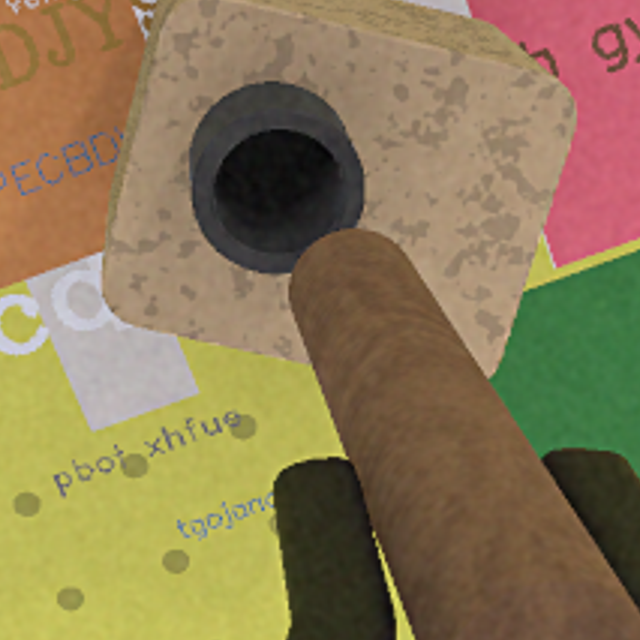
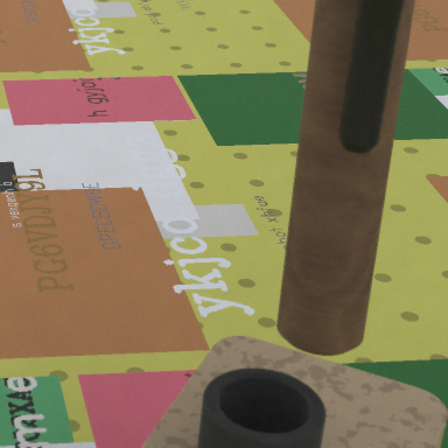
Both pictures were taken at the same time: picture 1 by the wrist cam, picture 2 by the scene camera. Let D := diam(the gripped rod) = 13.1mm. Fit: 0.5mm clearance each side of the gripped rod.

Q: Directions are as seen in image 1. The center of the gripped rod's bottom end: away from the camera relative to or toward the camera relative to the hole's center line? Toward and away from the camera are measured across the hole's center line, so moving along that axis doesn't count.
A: Away
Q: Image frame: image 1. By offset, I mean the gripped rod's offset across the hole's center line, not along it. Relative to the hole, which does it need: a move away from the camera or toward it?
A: toward
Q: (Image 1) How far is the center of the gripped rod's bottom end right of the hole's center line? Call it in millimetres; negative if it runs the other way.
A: 4
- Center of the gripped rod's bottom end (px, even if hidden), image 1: (350, 285)
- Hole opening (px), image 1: (278, 193)
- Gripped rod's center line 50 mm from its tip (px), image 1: (488, 558)
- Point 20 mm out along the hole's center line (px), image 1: (296, 261)
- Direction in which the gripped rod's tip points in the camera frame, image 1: [-0.08, -0.22, 0.97]
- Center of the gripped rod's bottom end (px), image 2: (318, 337)
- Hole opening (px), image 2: (264, 402)
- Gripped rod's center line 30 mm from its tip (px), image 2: (342, 162)
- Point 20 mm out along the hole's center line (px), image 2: (278, 294)
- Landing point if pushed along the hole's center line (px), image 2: (311, 385)
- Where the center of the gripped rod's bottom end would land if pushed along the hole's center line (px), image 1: (338, 252)
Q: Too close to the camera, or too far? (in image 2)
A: Too far.
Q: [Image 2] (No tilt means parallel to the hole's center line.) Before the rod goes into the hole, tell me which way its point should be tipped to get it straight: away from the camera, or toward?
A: Away
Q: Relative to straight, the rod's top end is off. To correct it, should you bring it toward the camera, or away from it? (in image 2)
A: toward
